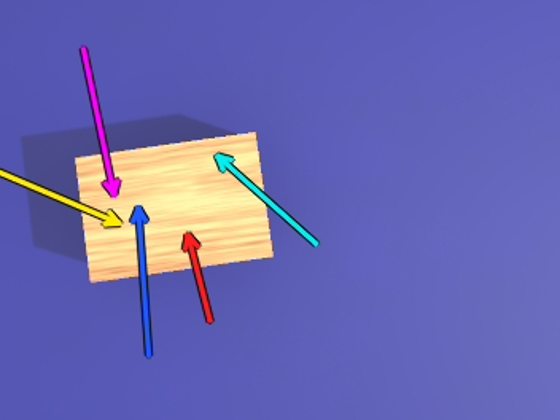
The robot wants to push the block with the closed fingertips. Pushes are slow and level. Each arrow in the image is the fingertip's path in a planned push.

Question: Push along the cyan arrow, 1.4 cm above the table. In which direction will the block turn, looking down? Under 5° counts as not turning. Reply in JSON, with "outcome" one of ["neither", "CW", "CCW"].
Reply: {"outcome": "CCW"}
